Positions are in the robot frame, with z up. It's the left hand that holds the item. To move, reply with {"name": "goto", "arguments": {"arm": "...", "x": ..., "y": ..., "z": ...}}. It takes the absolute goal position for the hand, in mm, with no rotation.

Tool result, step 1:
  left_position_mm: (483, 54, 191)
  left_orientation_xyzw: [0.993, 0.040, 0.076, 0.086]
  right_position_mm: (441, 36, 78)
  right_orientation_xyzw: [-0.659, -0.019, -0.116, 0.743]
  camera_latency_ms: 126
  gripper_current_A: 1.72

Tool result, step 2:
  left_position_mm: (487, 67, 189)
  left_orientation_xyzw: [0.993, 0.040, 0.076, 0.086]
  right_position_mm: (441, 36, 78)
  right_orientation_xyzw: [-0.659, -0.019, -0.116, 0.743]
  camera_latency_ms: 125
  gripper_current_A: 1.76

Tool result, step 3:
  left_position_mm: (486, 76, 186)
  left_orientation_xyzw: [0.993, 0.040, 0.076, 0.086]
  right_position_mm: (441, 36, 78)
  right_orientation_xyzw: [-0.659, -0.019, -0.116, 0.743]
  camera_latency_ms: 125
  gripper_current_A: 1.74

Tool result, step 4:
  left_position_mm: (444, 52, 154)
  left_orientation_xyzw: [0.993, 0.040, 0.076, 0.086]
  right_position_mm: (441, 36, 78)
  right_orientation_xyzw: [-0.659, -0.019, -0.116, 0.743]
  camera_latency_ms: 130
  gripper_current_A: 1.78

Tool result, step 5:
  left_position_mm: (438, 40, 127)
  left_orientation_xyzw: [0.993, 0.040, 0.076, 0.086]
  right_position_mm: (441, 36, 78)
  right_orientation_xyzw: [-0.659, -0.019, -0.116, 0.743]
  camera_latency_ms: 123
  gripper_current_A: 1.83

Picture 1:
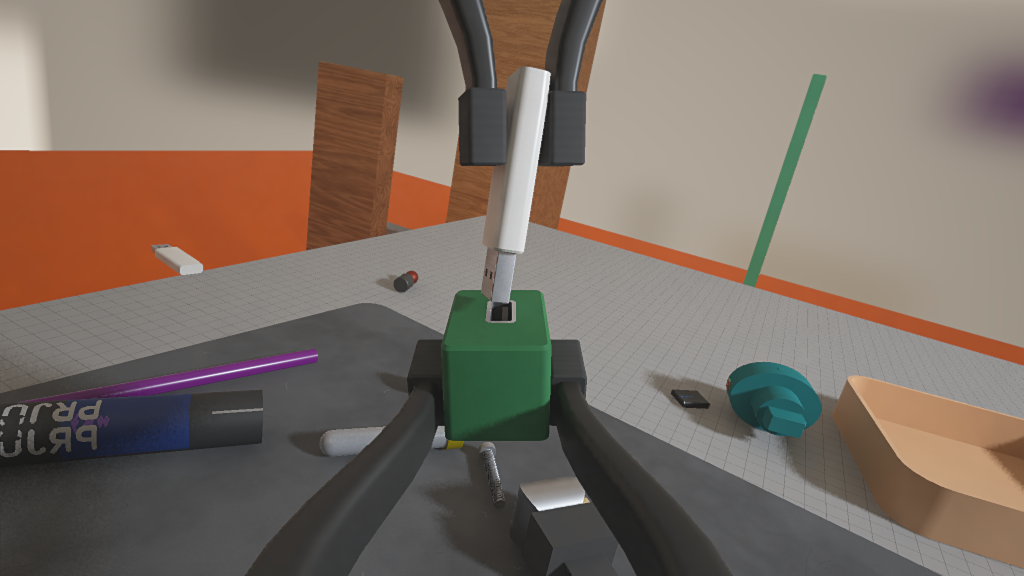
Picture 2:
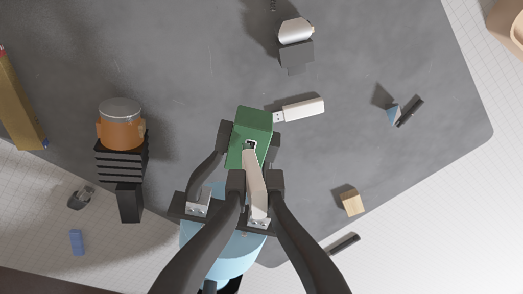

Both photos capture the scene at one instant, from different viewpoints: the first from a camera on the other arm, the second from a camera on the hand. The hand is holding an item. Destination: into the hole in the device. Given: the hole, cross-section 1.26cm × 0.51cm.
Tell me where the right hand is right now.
(441, 36, 78)
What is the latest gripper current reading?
1.83 A
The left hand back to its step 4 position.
{"name": "goto", "arguments": {"arm": "left", "x": 444, "y": 52, "z": 154}}
